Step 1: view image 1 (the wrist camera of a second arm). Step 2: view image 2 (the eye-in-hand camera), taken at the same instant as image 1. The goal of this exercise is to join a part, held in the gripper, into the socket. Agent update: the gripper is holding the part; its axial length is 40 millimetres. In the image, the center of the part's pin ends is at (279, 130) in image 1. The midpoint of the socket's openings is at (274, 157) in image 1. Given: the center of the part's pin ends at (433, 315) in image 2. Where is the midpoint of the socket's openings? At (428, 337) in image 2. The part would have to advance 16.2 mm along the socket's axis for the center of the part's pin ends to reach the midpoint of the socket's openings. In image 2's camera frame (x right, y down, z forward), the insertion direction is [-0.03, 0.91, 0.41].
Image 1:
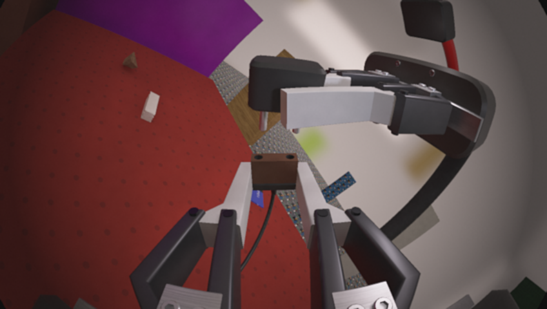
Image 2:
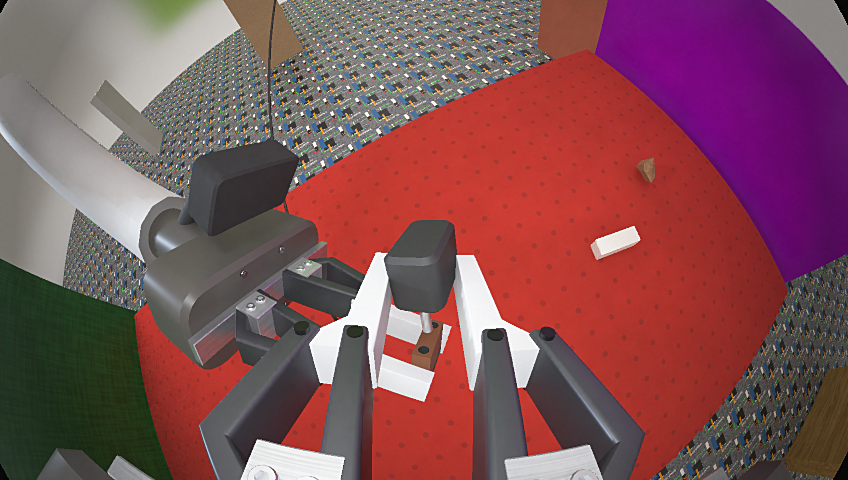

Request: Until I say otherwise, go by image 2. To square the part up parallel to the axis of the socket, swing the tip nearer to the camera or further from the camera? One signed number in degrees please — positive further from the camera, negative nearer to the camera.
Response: -3
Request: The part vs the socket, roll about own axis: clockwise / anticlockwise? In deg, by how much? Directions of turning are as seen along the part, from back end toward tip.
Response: clockwise, 2 degrees
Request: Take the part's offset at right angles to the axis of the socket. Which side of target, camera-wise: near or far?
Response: Near.
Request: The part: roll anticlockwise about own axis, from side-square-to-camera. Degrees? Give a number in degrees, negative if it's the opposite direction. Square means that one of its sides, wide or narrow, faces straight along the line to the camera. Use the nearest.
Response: -21
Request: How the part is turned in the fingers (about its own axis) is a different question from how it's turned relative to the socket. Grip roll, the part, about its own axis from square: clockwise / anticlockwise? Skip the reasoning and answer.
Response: clockwise
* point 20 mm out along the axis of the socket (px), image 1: (274, 126)
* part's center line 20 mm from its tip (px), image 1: (283, 98)
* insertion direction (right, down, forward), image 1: [0.00, 0.86, 0.51]
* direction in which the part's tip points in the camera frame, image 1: [-0.09, 0.76, 0.64]
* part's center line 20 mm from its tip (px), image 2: (427, 279)
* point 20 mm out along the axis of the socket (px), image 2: (430, 305)
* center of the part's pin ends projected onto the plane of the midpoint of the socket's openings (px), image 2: (431, 341)
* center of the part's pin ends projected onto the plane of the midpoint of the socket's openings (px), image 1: (278, 155)
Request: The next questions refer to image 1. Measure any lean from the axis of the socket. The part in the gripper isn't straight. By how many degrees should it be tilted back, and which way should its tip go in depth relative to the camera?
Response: 9°, tip toward the camera
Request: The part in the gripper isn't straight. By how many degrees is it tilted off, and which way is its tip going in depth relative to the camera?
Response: 9°, tip away from the camera
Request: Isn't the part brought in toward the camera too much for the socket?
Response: No
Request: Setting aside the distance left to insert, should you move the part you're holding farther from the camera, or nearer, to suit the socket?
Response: Nearer
